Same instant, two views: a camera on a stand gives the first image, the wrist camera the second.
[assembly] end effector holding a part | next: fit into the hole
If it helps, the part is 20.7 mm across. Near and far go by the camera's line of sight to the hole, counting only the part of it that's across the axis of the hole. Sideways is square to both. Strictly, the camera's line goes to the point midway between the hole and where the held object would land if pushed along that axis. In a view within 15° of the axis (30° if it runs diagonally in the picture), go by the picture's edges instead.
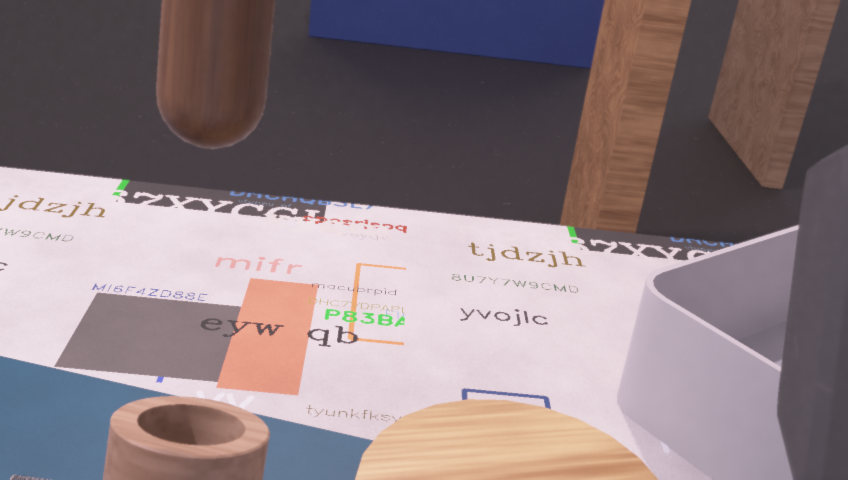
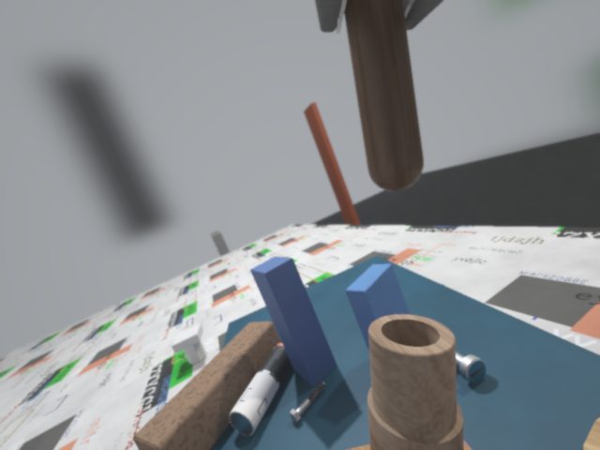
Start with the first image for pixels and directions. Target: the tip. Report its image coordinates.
(207, 146)
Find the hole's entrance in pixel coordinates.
(192, 423)
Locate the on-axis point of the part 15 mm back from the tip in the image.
(213, 69)
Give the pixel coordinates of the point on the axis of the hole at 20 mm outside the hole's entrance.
(205, 329)
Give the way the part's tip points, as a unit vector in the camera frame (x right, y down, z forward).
[-0.13, 0.96, 0.25]
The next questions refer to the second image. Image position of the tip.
(398, 190)
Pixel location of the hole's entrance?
(409, 331)
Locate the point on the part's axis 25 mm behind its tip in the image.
(389, 126)
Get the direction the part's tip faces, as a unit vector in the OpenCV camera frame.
[0.17, 0.98, 0.09]
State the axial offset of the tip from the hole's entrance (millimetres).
56.0
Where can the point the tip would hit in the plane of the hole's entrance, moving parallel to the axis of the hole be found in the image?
(404, 325)
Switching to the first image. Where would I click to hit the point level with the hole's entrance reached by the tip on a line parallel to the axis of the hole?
(169, 417)
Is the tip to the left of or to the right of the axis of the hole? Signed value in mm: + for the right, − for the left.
-4.6
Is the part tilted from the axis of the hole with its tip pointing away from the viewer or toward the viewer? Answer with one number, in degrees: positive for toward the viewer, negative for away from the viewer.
-4
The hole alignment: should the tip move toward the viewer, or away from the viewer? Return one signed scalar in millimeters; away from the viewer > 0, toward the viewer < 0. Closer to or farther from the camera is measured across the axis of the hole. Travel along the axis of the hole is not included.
-2.4
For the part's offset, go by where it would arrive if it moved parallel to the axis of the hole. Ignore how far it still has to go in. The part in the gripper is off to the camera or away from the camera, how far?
Away from the camera, 2.4 mm.
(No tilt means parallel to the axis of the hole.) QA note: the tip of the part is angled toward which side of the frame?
Right
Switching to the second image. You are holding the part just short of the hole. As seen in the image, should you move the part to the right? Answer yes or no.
Yes
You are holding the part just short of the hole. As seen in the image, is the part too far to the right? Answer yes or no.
No
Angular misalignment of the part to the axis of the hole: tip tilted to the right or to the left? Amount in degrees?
5° right
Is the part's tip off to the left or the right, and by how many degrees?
The right, 5°
